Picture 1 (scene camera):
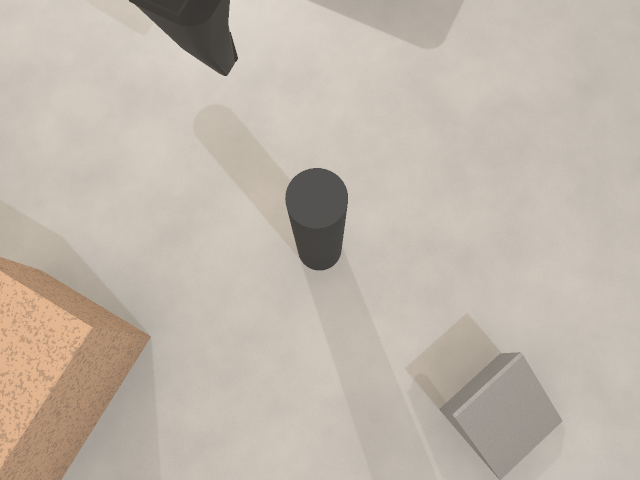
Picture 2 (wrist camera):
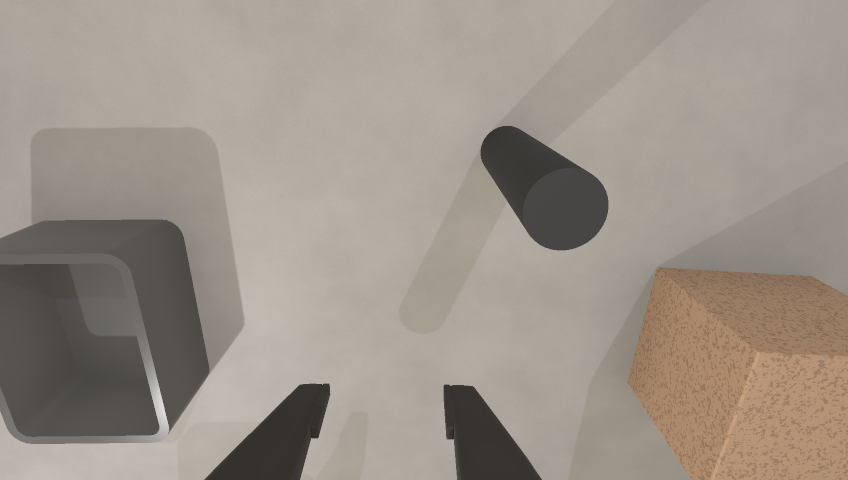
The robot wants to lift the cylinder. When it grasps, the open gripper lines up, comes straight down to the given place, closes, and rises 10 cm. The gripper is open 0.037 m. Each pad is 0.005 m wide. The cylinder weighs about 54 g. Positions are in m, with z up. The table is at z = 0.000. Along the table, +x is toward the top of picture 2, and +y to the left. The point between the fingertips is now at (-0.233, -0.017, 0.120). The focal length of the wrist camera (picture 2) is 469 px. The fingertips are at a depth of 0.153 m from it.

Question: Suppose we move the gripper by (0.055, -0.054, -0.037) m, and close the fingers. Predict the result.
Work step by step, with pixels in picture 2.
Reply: Open fingertips: (489, 196) and (591, 198)
Their height above the table: 0.084 m
Way in: clear.
The fingers overlap it by 0.024 m from their tips.
Width at the pads: 0.026 m
Once gripped, the pads press on it about 5° from head-on.
Weight: about 54 g
Center of mass: (527, 173), 0.002 m horizontally from the middle of where it's gripped
The pads can hold that.
Answer: It's held firmly, and lifts cleanly.
